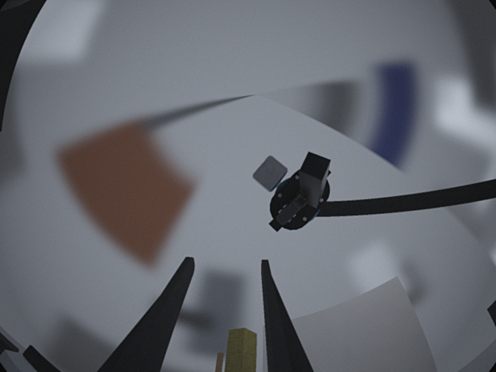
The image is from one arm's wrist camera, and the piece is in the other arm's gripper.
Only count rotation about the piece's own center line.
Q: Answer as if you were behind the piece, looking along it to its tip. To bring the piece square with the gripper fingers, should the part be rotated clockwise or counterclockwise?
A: Counterclockwise
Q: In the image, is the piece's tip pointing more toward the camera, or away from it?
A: Toward
